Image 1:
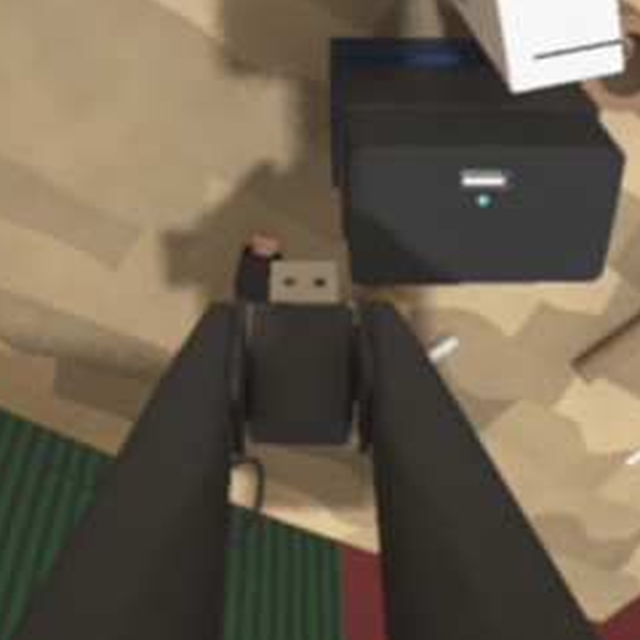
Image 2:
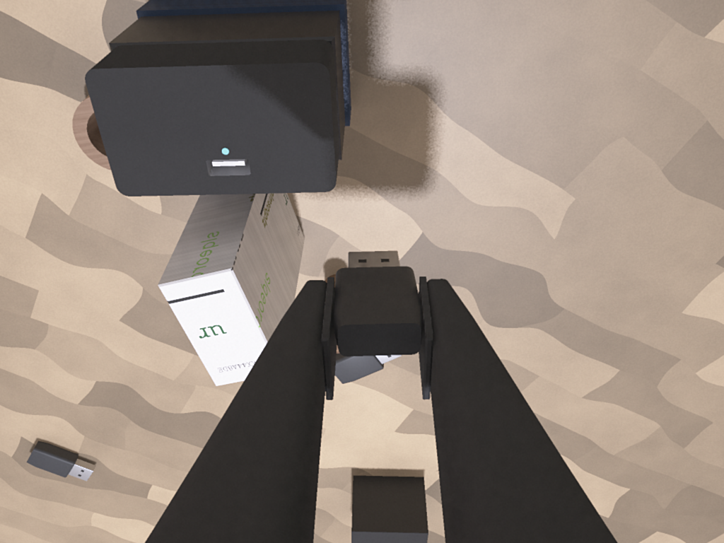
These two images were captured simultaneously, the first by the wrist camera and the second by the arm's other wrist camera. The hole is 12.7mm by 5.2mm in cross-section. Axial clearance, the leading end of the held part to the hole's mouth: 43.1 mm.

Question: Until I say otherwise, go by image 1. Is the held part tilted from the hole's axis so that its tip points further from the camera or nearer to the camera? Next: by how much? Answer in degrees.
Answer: Nearer, 9°
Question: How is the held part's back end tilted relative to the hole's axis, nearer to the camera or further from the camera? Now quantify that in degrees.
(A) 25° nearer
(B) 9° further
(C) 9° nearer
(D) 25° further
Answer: B
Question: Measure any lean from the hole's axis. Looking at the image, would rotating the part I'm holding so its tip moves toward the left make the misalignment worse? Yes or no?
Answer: No
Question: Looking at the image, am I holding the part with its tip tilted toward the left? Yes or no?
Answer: No
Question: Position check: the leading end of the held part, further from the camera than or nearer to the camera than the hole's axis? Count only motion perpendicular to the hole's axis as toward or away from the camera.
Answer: Nearer
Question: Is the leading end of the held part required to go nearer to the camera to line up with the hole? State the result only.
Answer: No
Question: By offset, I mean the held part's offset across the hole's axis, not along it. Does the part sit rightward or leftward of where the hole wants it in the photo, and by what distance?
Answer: Leftward, 40.5 mm
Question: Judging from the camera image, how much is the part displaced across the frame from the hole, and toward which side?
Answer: 40.5 mm toward the left
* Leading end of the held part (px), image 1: (305, 269)
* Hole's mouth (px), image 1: (484, 179)
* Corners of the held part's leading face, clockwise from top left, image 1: (272, 260), (338, 260), (337, 278), (273, 277)
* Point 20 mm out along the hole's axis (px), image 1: (502, 223)
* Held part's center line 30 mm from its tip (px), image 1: (300, 398)
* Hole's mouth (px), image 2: (228, 167)
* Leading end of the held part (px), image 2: (373, 259)
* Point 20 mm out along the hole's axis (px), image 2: (214, 200)
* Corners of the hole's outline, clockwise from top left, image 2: (205, 160), (248, 159), (250, 175), (208, 176)
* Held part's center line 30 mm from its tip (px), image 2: (378, 322)
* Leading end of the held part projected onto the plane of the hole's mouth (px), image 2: (373, 177)
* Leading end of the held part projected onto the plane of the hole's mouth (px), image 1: (303, 164)
